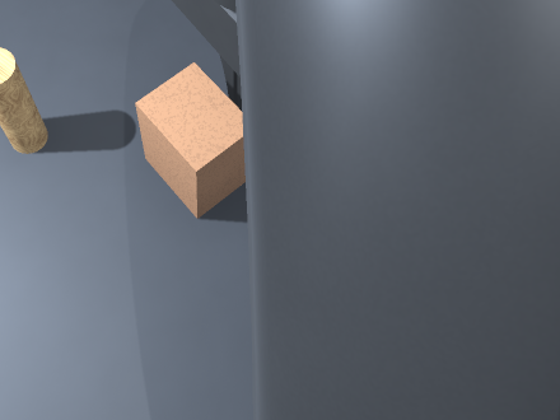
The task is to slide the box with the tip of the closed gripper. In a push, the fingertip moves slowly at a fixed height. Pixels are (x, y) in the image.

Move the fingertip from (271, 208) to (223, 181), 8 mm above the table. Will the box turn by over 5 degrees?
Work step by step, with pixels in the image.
In the image, it goes mostly left.
The center of mass is at (195, 144). Projected to the push's height, it's at (196, 164).
The push's line passes through the center of mass.
Pushing left, through the center of mass, slides it with almost no turn.
Answer: No.
